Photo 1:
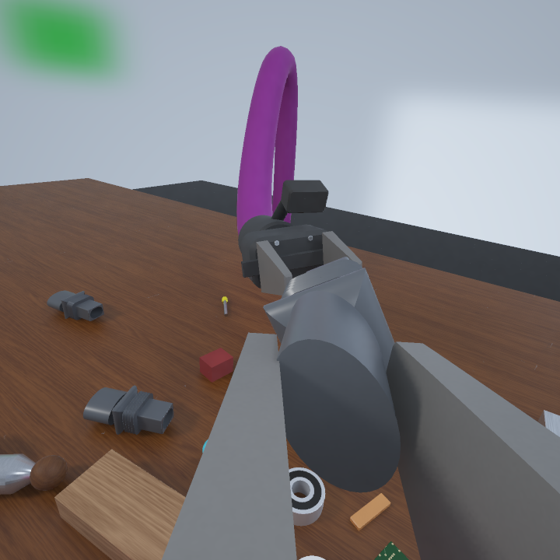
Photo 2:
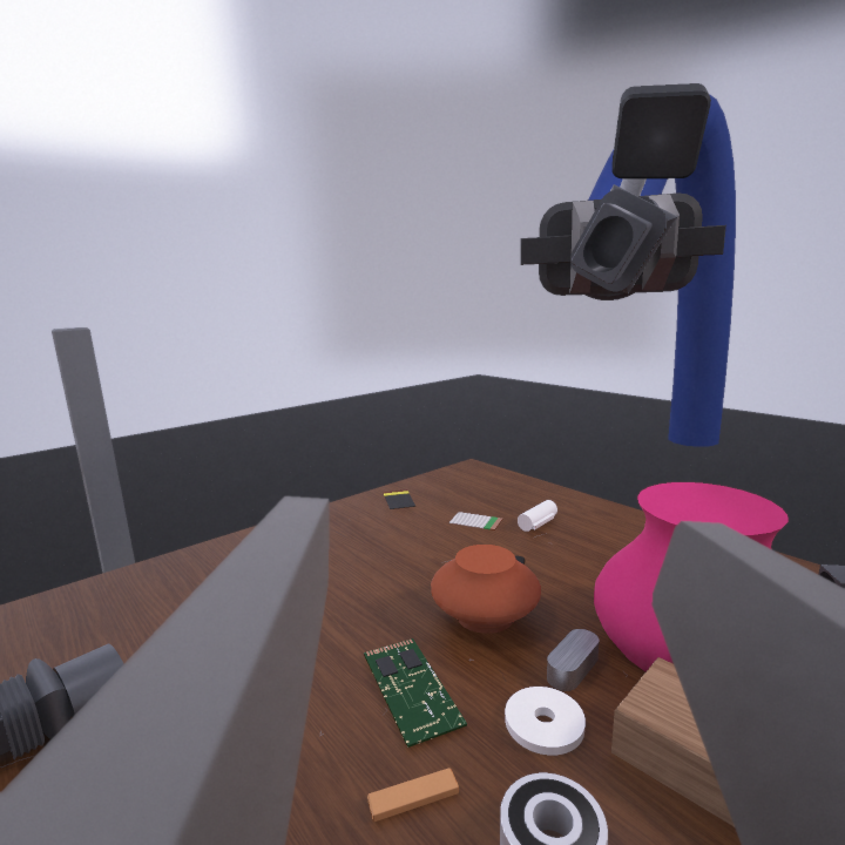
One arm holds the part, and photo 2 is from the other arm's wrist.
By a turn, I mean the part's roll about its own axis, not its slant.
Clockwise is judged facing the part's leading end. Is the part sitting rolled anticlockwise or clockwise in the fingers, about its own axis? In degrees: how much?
Clockwise, 29 deg
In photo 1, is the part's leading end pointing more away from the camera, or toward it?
Away
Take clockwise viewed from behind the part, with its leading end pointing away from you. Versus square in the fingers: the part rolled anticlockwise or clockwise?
Anticlockwise
